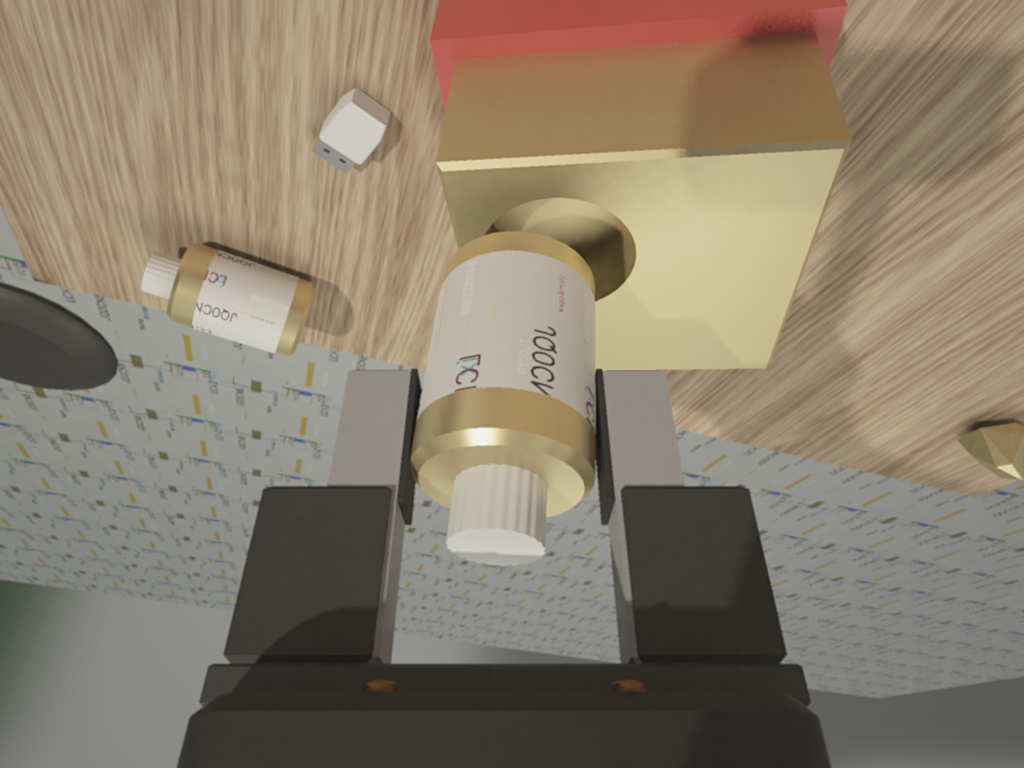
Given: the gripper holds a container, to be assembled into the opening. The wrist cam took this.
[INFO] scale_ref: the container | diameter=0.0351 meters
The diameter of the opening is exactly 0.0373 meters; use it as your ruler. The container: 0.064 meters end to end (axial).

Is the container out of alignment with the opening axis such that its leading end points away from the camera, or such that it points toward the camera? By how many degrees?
away, 2°
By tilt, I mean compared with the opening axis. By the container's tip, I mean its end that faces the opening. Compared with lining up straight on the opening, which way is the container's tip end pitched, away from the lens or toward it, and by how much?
Away from the lens, 2°
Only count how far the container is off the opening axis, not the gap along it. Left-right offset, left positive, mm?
8.8 mm
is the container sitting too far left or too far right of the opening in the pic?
too far left
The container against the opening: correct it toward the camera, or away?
away
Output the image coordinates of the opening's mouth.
(557, 258)
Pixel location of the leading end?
(519, 283)
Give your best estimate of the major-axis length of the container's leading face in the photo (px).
133 px
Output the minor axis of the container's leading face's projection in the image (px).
93 px
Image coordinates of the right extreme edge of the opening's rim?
(635, 262)
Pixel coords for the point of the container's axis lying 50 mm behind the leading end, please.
(502, 475)
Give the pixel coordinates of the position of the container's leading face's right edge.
(585, 286)
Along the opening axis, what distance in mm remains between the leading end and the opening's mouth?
9.0 mm
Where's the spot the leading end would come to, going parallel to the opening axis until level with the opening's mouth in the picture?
(521, 254)
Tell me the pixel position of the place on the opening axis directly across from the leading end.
(556, 286)
